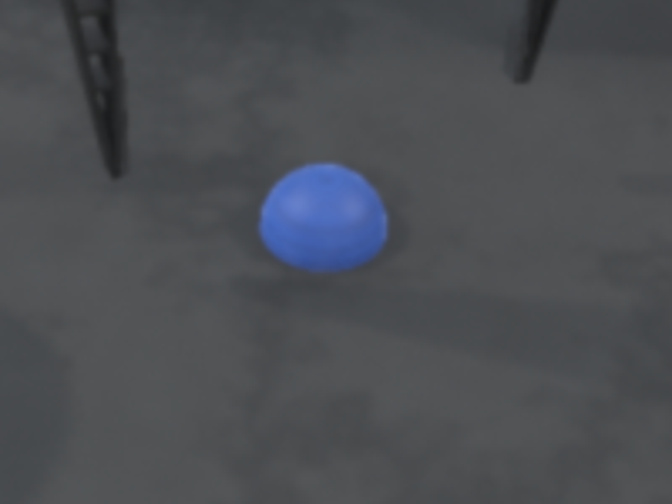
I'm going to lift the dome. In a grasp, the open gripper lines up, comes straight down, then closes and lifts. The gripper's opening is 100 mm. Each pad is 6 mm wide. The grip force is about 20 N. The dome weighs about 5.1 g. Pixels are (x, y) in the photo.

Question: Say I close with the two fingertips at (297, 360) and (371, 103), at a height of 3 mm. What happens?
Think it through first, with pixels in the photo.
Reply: Way in: clear.
The fingers overlap it by 13 mm from their tips.
Width at the pads: 30 mm
Once gripped, the pads press on it about 15° from head-on.
Weight: about 5.1 g
Center of mass: (324, 209), 4 mm horizontally from the middle of where it's gripped
The pads can hold that.
Answer: It's held firmly, and lifts cleanly.
